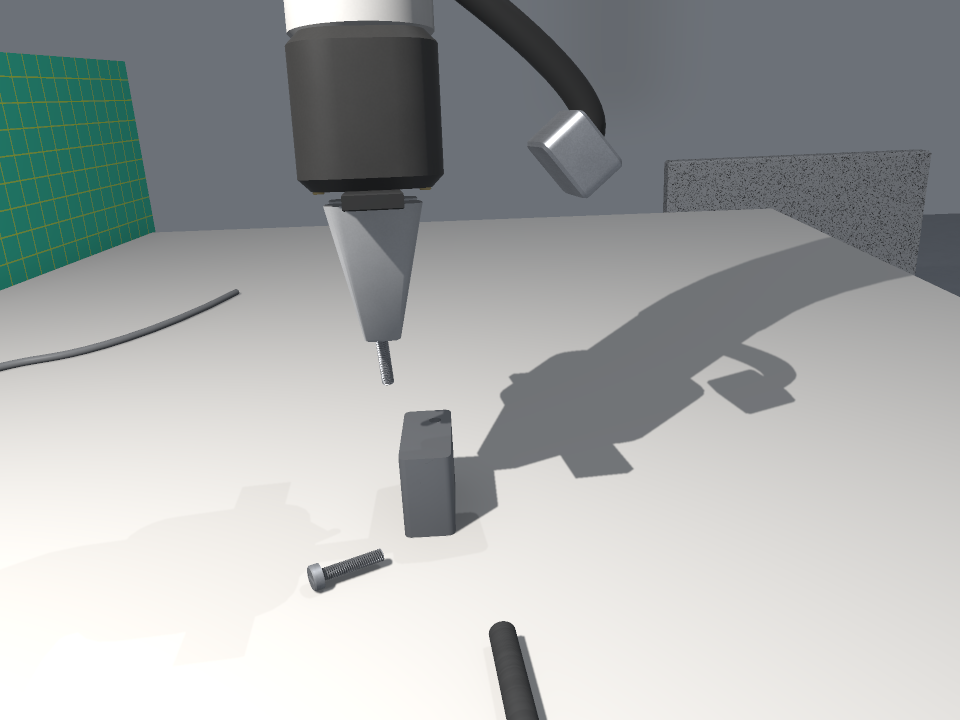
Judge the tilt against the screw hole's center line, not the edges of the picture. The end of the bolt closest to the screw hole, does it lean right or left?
It leans right.
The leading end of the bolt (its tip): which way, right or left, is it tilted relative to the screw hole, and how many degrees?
Right, 2.7°
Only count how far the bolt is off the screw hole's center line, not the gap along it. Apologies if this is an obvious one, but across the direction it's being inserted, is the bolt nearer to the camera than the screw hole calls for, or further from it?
nearer
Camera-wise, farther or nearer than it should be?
Nearer
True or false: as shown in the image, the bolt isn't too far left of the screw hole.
False
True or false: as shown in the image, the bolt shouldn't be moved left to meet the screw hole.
True
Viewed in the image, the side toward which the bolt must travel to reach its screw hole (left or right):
Right
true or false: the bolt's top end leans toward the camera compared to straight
true
